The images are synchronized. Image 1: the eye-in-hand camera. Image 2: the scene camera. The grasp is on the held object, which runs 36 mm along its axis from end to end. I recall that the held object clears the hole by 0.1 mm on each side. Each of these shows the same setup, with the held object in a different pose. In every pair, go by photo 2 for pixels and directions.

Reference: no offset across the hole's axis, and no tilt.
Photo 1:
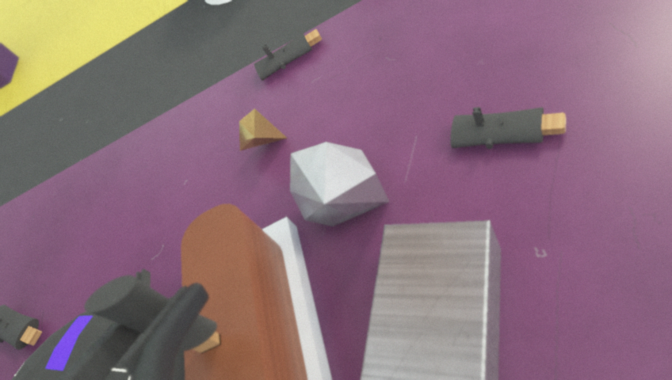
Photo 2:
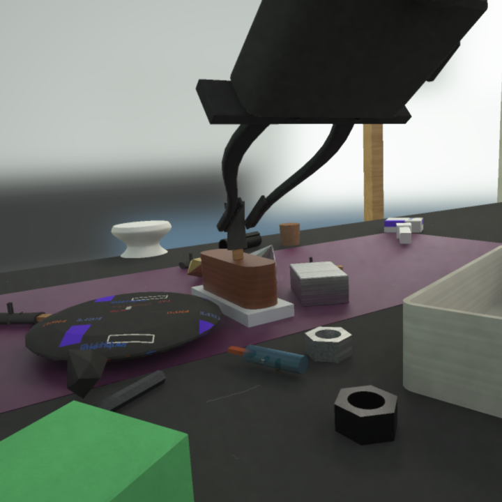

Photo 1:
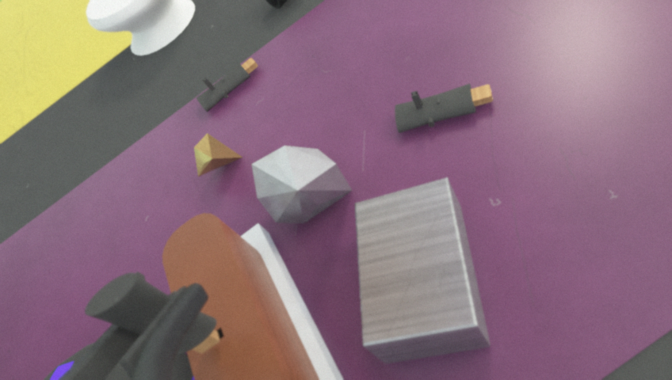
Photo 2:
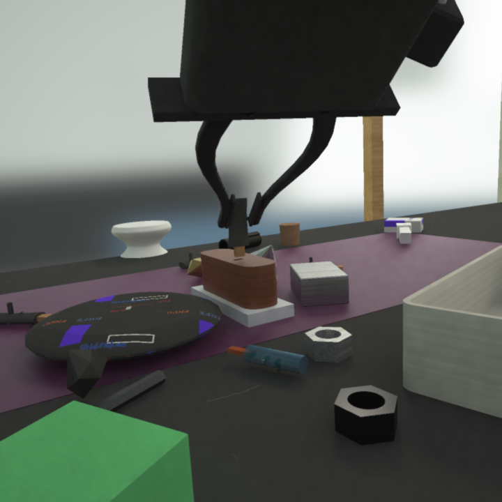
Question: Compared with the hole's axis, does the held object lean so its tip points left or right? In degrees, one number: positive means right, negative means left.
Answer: -1

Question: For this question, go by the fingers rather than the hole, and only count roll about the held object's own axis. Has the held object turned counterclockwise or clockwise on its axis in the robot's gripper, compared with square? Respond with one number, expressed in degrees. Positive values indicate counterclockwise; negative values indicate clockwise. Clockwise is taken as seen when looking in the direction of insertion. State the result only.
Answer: +11

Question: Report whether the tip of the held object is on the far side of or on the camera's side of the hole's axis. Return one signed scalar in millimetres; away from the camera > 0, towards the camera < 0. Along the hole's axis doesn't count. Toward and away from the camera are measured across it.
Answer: -2.1

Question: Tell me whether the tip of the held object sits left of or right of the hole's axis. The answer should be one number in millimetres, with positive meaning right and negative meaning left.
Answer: +1.1
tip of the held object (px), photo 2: (239, 256)
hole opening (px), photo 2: (238, 259)
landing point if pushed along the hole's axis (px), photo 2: (239, 259)

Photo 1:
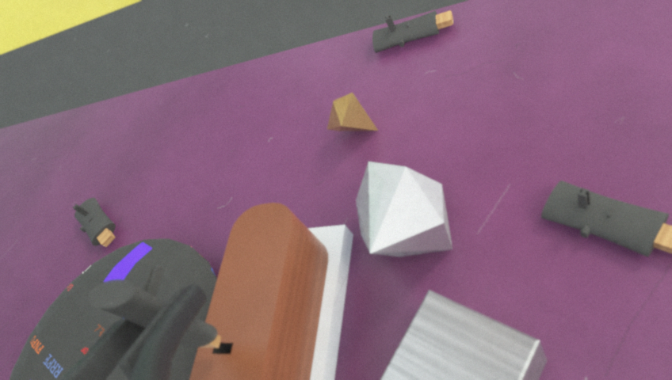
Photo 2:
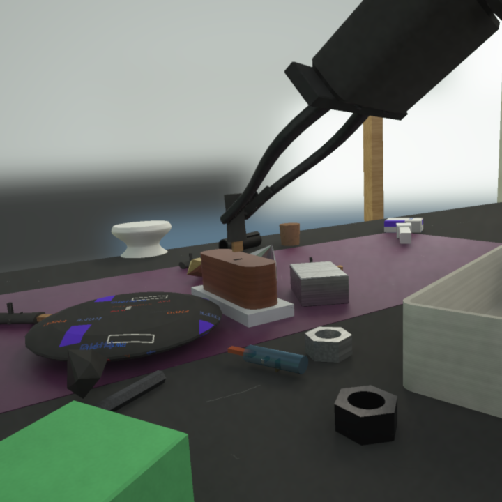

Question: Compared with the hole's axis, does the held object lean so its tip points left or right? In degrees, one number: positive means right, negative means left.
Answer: 0

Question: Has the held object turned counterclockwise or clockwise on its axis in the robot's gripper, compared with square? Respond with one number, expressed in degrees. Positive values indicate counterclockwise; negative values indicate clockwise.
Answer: -23

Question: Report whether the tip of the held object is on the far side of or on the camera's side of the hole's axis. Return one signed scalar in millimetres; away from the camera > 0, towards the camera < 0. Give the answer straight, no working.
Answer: +0.1

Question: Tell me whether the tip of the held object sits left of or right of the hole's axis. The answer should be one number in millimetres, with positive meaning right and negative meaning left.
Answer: 0.0
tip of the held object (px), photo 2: (237, 251)
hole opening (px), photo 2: (238, 259)
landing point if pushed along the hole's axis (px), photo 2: (238, 259)

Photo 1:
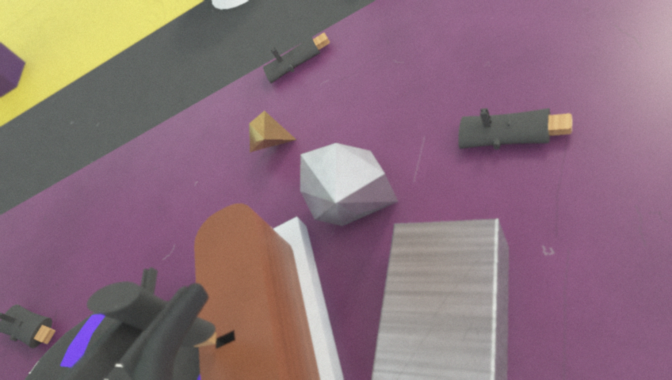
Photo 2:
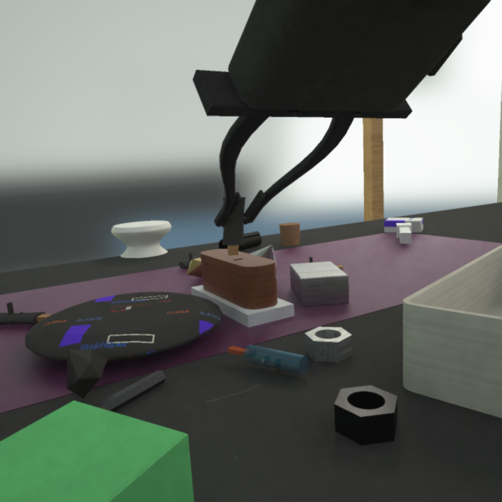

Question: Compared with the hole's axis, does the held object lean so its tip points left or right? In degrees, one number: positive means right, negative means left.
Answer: -5

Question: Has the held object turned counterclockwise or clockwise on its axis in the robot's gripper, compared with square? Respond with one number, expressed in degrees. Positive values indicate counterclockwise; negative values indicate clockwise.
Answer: -13

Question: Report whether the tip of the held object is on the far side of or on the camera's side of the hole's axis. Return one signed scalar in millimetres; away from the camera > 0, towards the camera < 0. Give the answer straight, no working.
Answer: -1.6

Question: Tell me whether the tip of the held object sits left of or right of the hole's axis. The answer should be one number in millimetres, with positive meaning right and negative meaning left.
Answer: -3.1
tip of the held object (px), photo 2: (232, 254)
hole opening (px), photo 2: (238, 259)
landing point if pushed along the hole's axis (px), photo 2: (233, 260)

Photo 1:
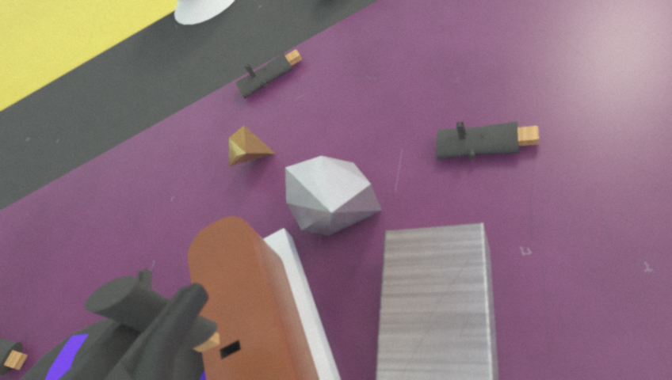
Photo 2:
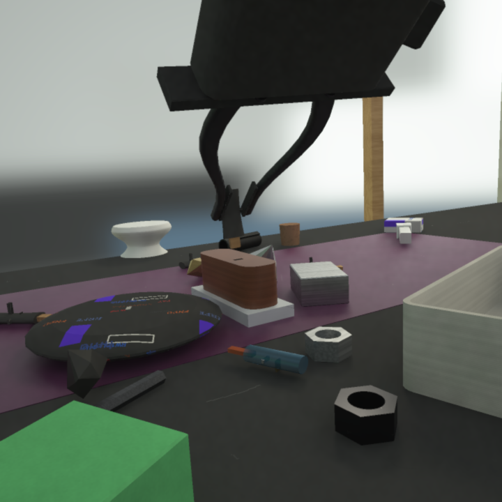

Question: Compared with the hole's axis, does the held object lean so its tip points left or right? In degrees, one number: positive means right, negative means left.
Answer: +4

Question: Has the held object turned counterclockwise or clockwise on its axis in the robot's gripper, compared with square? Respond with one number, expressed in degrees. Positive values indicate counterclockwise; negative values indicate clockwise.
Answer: -3

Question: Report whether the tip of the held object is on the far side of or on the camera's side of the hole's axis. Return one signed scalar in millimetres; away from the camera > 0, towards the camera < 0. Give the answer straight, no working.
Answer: -0.8

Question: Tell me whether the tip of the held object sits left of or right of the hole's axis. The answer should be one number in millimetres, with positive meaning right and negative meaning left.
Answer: -1.3
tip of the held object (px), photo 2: (235, 247)
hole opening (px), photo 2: (238, 259)
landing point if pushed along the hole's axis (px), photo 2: (236, 259)
